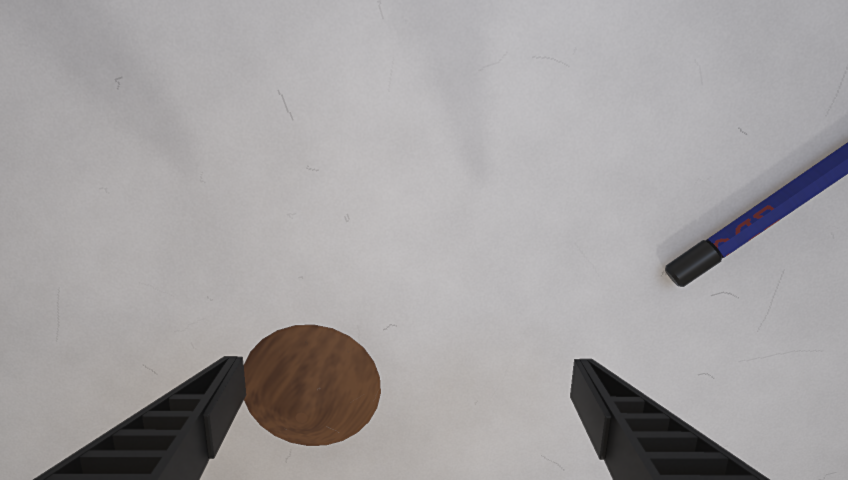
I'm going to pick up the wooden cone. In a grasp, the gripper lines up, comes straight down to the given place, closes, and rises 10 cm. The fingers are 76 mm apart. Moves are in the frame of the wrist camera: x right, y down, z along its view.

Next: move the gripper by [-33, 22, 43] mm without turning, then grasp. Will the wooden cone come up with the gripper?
No

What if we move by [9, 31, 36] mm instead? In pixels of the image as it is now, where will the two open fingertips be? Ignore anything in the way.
[314, 451] and [569, 452]

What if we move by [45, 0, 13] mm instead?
[437, 363] and [732, 365]

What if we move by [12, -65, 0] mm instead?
[297, 95] and [623, 101]
